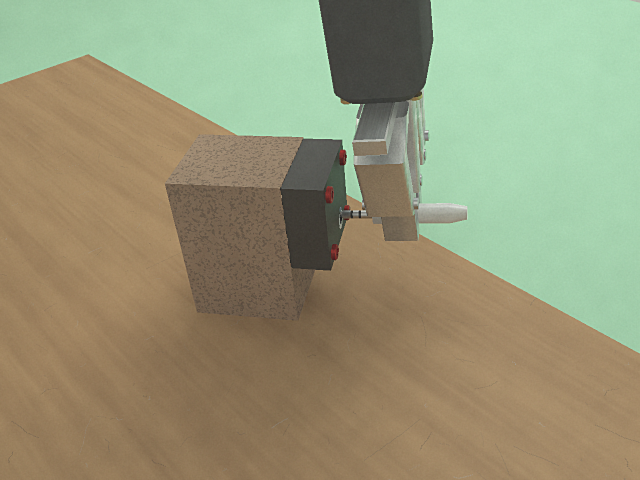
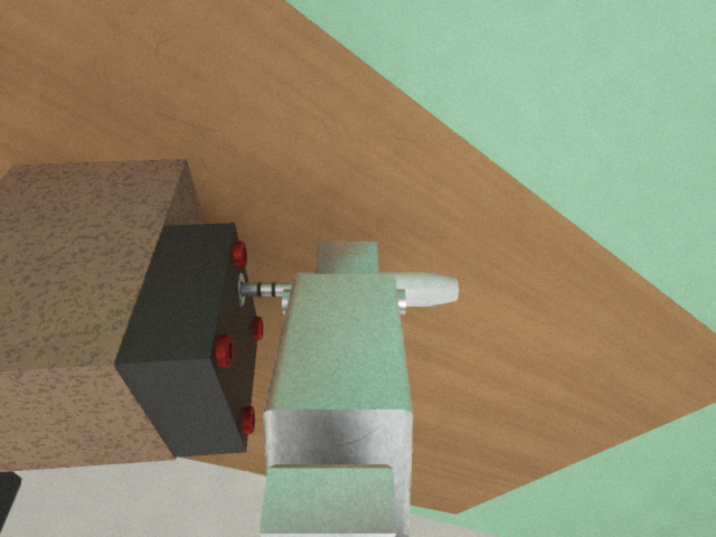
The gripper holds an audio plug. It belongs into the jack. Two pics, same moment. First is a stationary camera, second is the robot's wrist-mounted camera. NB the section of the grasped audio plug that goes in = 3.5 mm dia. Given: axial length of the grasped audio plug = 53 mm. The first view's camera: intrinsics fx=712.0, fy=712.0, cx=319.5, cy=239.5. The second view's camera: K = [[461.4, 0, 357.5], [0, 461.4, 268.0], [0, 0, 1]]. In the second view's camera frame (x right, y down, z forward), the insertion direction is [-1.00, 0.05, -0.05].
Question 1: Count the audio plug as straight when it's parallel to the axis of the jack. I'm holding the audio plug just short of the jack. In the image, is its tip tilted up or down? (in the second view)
Up
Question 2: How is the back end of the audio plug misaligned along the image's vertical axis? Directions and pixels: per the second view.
Tilted down
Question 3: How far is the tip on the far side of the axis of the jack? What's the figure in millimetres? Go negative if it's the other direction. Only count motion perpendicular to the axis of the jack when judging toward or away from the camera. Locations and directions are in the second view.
-2.0
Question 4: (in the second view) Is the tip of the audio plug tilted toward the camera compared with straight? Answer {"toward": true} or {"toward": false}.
{"toward": false}
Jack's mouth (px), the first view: (340, 219)
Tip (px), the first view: (341, 214)
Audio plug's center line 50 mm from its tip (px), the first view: (460, 213)
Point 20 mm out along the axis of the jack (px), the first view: (387, 221)
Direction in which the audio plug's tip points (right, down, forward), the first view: [-0.97, 0.00, 0.25]
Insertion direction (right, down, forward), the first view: [-0.98, -0.06, 0.21]
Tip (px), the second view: (241, 289)
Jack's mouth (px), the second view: (241, 288)
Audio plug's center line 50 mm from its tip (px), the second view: (444, 289)
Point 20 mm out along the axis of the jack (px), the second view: (321, 284)
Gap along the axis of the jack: 0.2 mm
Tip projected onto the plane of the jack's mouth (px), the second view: (240, 289)
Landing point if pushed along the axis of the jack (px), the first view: (341, 214)
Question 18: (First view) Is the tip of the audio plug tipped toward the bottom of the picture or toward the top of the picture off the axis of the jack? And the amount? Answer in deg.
Down, 3°
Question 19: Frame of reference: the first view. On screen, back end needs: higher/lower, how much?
Lower, 3°
